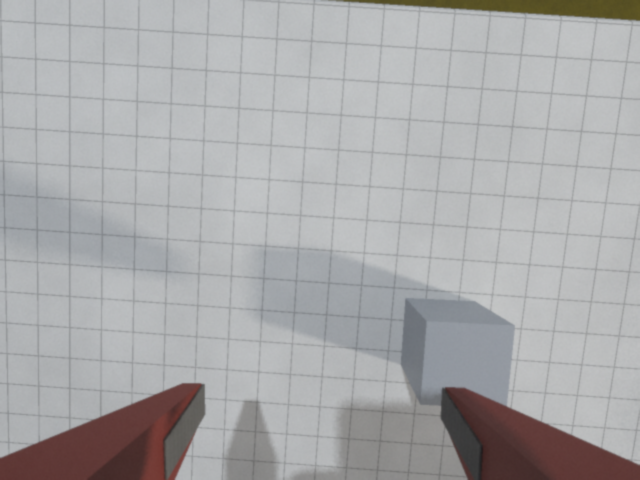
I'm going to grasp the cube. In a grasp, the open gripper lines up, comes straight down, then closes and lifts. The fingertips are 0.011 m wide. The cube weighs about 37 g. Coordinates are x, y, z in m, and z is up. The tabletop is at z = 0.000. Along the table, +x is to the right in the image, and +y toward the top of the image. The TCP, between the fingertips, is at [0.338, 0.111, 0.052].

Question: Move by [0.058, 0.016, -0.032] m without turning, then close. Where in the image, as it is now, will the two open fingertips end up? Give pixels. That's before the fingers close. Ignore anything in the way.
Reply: [360, 324] and [549, 327]

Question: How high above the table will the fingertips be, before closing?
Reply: 0.020 m

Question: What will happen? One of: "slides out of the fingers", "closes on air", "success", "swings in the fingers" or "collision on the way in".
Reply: success

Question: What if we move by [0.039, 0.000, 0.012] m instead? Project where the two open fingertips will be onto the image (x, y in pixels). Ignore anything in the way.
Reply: [314, 422] and [580, 427]

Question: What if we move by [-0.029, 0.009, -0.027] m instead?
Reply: [159, 342] and [350, 344]
